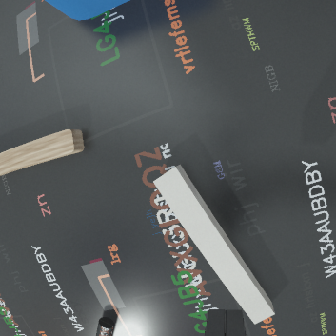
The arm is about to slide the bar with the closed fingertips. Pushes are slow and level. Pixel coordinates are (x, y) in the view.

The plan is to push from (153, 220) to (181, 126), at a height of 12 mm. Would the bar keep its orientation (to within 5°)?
No.
